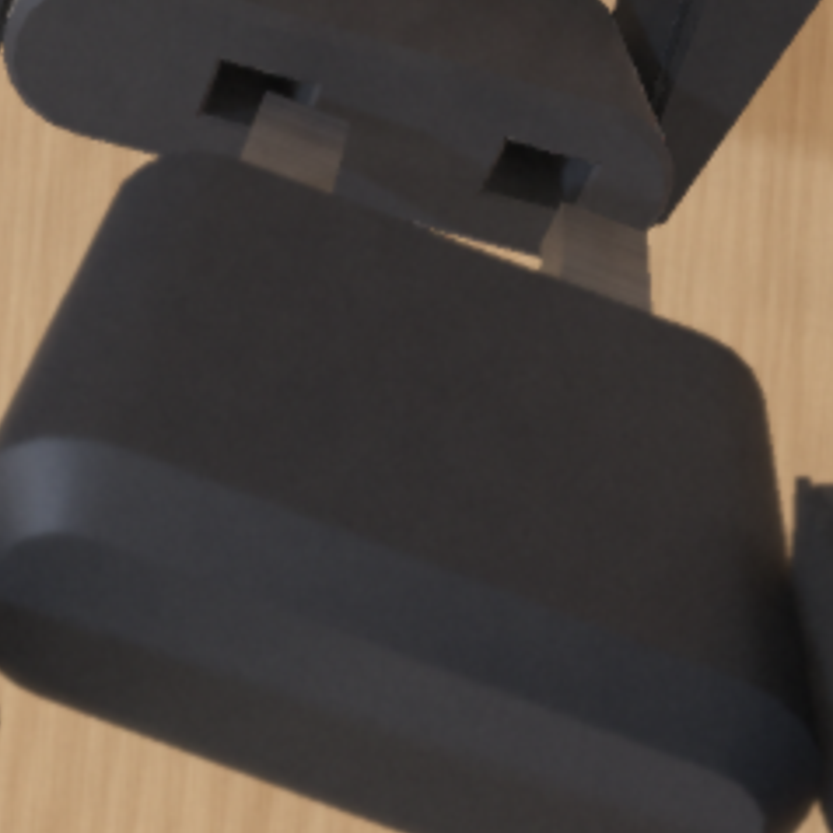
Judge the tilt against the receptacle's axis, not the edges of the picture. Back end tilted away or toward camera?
toward

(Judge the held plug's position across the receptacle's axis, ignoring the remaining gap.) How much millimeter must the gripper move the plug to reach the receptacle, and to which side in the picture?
2.8 mm to the left

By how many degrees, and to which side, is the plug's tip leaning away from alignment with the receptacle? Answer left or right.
10 degrees, right

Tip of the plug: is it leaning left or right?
Right.

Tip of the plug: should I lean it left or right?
Left.

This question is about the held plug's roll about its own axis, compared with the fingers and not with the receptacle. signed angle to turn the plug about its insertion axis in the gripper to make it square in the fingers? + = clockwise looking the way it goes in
-21°

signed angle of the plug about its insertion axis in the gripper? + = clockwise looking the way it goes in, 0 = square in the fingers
+21°
